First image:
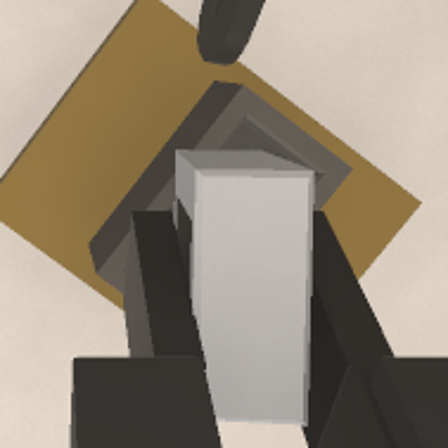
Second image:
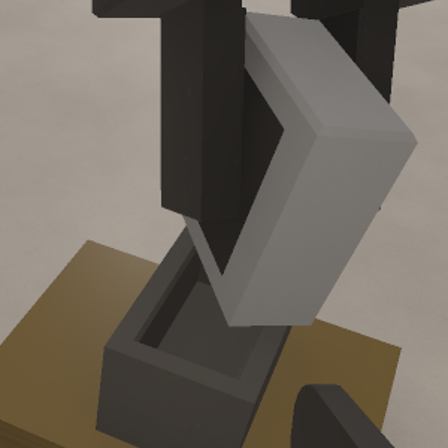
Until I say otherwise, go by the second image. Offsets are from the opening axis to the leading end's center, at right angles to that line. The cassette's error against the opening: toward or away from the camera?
Away
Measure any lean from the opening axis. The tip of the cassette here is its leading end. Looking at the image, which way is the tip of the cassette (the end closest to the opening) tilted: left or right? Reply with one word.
left
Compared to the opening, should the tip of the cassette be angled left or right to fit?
Right.
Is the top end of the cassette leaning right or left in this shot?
Right.
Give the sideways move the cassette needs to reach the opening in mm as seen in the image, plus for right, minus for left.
-1.3 mm
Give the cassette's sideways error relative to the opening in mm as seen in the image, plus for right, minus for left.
+1.3 mm
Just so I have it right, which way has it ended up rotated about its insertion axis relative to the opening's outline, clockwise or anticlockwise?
Anticlockwise
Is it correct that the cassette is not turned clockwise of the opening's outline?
Yes
